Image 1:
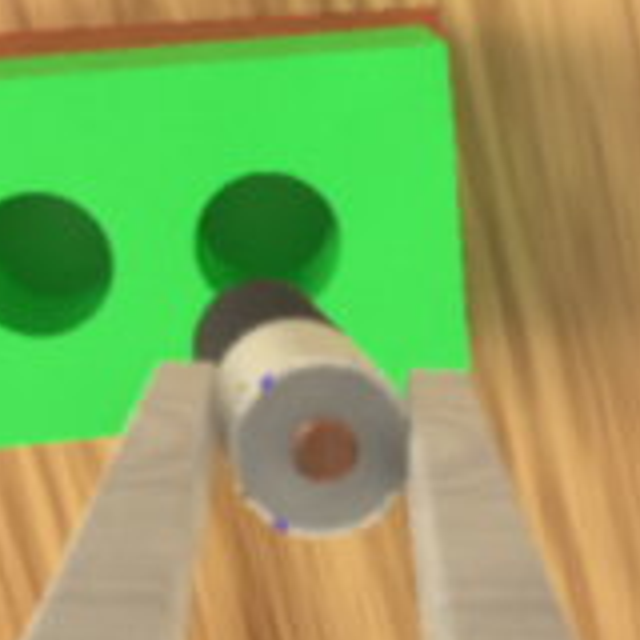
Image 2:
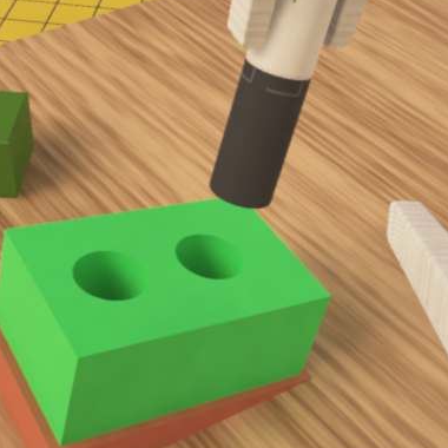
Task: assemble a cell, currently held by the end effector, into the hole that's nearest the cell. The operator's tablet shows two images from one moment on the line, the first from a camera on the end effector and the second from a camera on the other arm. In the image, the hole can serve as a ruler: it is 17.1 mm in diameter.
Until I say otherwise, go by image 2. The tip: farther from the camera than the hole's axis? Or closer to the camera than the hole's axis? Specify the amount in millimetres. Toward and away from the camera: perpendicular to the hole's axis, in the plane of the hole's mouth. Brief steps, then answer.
Tip at [239, 193], hole at [210, 256]
Gap along the axis ≈ 23.0 mm
Pushed straight in, it lands at [216, 273]
Its miss has a component of 14.5 px closer to the camera
Scale that way ≈ 2.56 px/mm
Offset = 14.5 / 2.56 = 5.7 mm
=> 5.7 mm closer

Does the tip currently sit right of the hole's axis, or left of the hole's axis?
right

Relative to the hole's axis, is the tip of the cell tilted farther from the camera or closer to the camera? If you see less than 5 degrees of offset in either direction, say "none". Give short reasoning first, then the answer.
If it were straight, the cell would be seen about 58° from end-on
It's seen about 65° from end-on
Its tail end leans 65 - 58 = 7° farther from the camera, so its tip points closer to the camera
=> closer

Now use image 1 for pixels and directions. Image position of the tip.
[260, 347]

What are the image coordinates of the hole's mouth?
[268, 244]

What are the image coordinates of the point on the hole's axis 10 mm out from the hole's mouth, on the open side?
[269, 262]

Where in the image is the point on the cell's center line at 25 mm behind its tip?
[287, 390]

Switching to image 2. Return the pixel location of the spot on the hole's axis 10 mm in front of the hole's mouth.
[219, 223]

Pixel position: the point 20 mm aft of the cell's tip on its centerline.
[265, 111]

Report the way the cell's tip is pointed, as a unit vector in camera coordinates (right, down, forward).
[-0.28, 0.87, 0.41]

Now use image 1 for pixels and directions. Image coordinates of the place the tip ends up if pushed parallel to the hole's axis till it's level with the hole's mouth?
[258, 296]

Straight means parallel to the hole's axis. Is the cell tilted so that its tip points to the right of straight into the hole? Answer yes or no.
no
